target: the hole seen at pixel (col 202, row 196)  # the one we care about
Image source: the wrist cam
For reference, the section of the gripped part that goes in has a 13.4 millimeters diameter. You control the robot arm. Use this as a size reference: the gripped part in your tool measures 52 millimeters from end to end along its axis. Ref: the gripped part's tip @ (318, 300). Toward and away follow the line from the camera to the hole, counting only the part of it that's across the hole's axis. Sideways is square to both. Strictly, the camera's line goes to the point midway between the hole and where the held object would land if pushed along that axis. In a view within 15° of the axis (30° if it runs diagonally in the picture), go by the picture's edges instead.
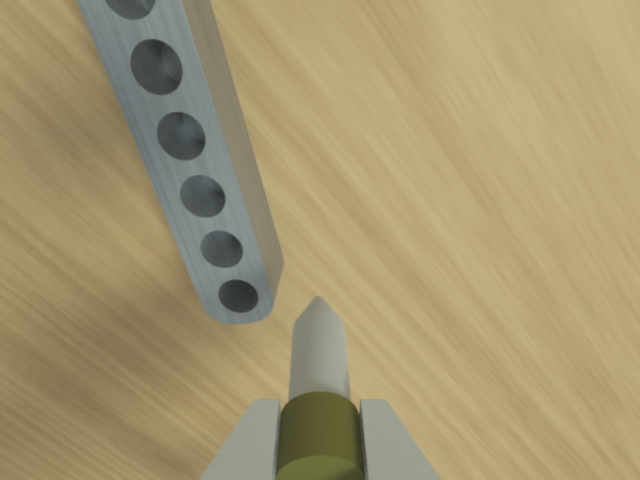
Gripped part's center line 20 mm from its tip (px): (319, 353)
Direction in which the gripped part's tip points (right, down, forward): [-0.01, -0.51, 0.86]
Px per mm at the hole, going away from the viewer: 2.8
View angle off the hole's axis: 29°
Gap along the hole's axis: 27.8 mm
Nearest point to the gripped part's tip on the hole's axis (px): (171, 237)
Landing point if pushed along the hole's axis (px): (323, 251)
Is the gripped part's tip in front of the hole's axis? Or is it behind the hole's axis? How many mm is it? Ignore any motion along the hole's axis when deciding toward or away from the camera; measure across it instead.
Behind, 2.9 mm
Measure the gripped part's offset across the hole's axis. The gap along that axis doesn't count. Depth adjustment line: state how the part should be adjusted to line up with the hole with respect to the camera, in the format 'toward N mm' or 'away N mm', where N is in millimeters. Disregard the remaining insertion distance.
toward 2.9 mm
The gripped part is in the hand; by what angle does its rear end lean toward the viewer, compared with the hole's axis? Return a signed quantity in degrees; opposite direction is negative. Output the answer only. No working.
-1
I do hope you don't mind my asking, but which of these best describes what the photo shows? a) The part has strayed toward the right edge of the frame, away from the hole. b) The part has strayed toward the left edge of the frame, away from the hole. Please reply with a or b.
a
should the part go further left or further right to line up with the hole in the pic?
further left
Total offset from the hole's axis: 43.4 mm
